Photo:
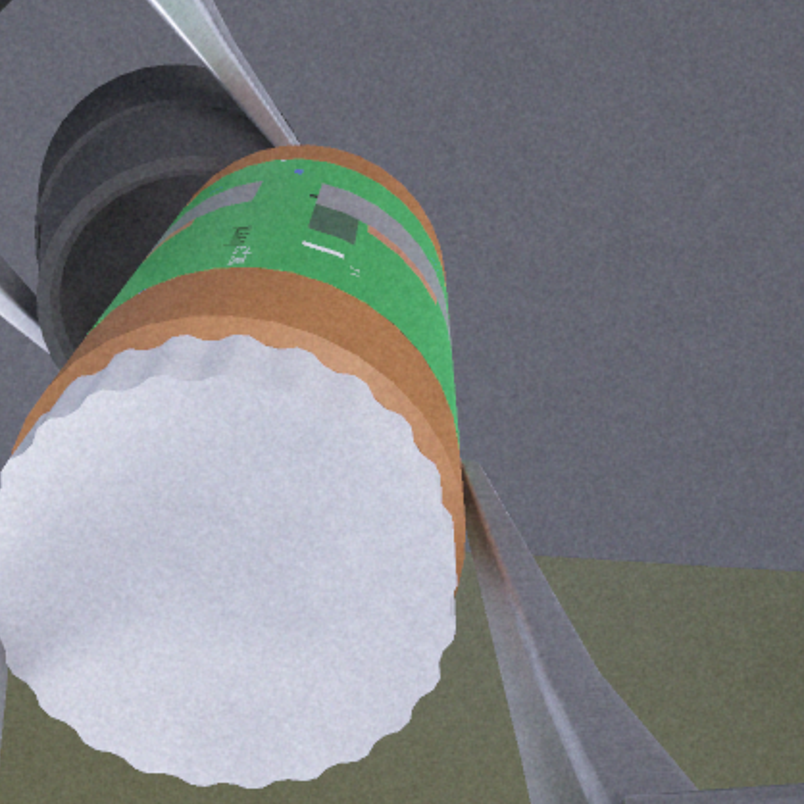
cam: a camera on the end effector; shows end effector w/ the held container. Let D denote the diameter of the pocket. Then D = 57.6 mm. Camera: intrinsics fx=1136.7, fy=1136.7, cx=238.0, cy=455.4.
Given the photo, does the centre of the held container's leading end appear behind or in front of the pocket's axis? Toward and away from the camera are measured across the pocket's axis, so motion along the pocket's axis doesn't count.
In front

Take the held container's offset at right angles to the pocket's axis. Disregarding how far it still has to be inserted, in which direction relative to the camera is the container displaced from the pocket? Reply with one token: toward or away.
toward

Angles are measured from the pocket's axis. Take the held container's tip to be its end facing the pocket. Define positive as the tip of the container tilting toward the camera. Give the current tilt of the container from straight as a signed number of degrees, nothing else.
-13

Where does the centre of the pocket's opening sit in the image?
(192, 305)

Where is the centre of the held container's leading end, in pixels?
(303, 284)

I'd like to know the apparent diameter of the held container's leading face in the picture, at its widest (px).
258 px

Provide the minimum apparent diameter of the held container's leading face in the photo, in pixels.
248 px

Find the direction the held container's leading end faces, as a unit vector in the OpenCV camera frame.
[0.14, -0.43, 0.89]

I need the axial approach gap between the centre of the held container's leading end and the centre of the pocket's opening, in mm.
16 mm

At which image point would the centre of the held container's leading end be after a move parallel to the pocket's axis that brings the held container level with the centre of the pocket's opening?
(291, 251)
